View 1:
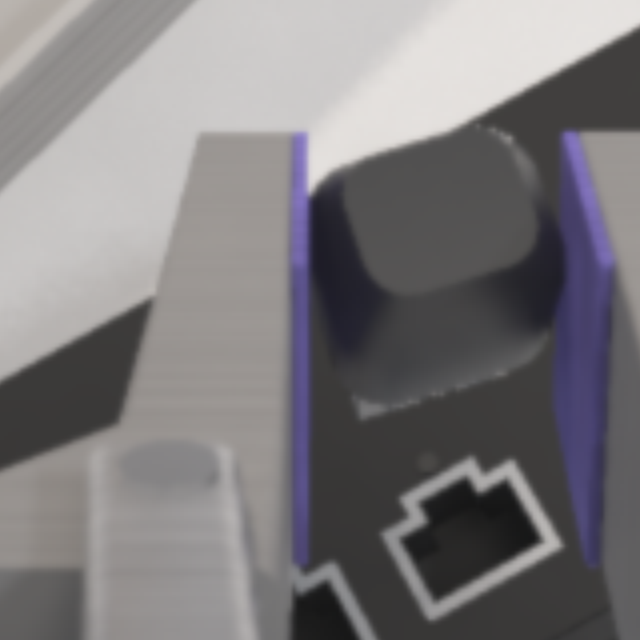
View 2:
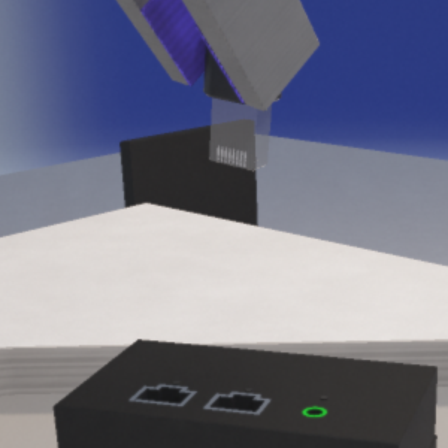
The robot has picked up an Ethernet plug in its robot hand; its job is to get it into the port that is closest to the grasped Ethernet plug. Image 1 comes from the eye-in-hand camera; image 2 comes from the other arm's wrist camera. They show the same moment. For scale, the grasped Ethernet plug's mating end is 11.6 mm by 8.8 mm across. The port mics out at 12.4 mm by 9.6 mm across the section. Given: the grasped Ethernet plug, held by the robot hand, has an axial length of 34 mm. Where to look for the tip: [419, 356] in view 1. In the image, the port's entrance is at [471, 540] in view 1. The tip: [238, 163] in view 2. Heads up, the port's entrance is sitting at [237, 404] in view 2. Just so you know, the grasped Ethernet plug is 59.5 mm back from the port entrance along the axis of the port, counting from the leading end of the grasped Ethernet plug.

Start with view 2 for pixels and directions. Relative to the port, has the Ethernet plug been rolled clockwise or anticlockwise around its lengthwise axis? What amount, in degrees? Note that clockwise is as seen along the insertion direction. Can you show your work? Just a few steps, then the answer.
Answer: Across its tip, its midline runs from [216, 157] to [260, 168]
Matched to the port, that would run from [214, 158] to [262, 167]
So it's rolled about 10° clockwise
Answer: clockwise, 10°

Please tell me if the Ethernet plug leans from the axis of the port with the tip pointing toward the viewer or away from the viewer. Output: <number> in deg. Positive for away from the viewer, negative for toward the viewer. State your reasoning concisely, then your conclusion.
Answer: If it were straight, the Ethernet plug would be seen about 79° from end-on
It's seen about 74° from end-on
Its tail end leans 79 - 74 = 5° toward the viewer, so its tip points away from the viewer
Answer: 5

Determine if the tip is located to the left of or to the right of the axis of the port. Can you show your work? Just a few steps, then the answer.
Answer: Tip at [238, 163], port at [237, 404]
Gap along the axis ≈ 59.5 mm
Pushed straight in, it lands at [247, 401]
Its miss has a component of 10.6 px to the right
Scale that way ≈ 3.99 px/mm
Offset = 10.6 / 3.99 = 2.7 mm
Answer: right

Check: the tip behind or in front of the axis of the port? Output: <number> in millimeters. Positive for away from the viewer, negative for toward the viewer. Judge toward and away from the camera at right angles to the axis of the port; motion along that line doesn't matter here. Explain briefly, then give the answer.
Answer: Tip at [238, 163], port at [237, 404]
Gap along the axis ≈ 59.5 mm
Pushed straight in, it lands at [247, 401]
Its miss has a component of 2.5 px away from the viewer
Scale that way ≈ 1.57 px/mm
Offset = 2.5 / 1.57 = 1.6 mm
Answer: 1.6
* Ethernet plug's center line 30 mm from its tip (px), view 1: [437, 230]
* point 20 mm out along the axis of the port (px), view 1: [454, 499]
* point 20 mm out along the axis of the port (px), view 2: [234, 328]
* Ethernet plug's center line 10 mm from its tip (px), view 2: [241, 119]
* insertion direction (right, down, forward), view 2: [0.01, 0.91, 0.41]
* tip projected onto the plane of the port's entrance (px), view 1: [476, 508]
